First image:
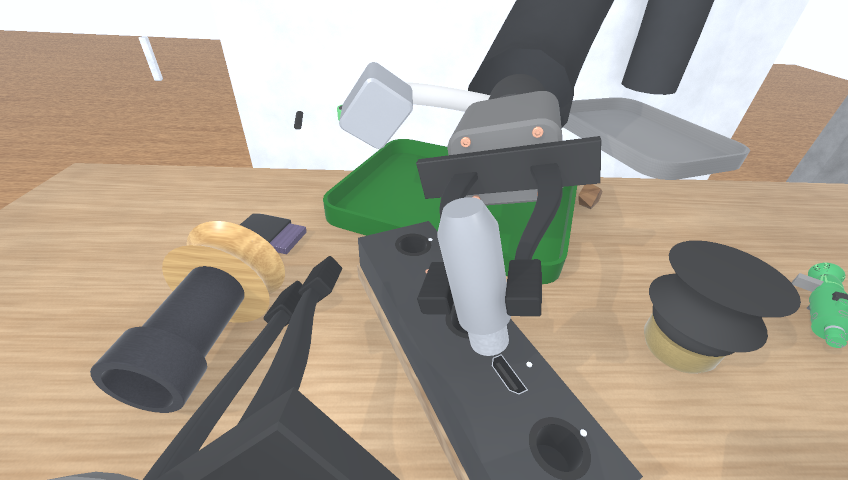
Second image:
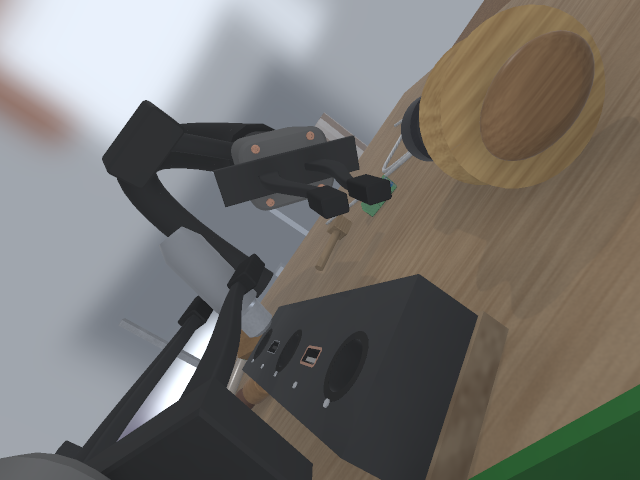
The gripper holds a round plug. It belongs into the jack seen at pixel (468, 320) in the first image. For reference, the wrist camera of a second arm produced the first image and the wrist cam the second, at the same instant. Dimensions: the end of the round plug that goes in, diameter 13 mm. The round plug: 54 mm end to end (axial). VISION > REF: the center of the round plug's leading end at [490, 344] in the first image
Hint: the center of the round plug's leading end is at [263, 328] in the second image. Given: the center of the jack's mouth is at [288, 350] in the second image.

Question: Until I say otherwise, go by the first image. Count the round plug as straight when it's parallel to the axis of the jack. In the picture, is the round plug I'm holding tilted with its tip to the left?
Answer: No
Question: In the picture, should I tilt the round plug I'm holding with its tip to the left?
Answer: Yes
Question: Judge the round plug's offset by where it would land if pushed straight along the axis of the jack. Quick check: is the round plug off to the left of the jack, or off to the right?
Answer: It's off to the right.
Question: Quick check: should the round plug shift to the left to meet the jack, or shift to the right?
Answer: It should shift to the left.
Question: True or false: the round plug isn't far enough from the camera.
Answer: True
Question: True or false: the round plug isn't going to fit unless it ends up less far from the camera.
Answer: False
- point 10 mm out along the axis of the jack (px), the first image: [471, 302]
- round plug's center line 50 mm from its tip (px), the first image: [465, 219]
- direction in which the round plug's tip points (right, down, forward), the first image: [0.23, 0.82, 0.52]
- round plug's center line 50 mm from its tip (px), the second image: [177, 243]
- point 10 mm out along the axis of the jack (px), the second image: [266, 337]
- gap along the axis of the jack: 10 mm
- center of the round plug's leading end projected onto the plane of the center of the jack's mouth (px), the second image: [282, 339]
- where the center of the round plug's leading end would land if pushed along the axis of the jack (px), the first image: [486, 361]
